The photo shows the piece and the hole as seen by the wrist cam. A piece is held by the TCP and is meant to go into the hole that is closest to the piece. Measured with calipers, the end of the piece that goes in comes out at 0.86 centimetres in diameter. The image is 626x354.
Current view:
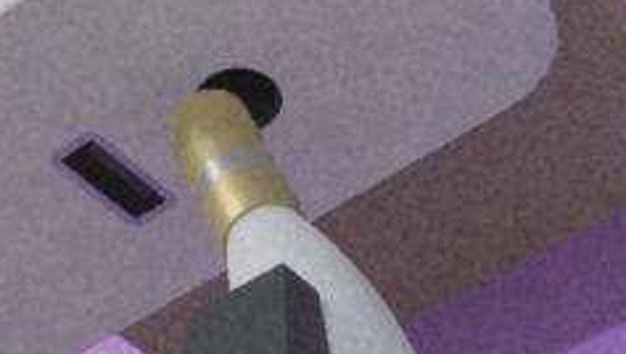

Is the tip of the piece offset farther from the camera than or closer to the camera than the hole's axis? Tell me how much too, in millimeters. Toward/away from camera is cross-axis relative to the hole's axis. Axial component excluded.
closer, 2 mm
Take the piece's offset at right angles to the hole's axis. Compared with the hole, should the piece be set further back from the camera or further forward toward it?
Further back
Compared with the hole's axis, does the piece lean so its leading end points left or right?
left
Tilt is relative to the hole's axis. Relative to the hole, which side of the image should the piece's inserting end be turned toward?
Right
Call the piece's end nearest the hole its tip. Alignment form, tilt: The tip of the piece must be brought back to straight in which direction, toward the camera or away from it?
The tip must be brought back 10° toward the camera.
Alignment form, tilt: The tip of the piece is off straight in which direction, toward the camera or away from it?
The tip is off straight by 10° away from the camera.
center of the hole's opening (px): [238, 101]
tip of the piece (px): [207, 124]
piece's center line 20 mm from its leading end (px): [263, 234]
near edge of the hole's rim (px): [237, 68]
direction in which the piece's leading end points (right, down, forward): [-0.33, -0.61, 0.72]
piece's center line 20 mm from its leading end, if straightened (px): [211, 269]
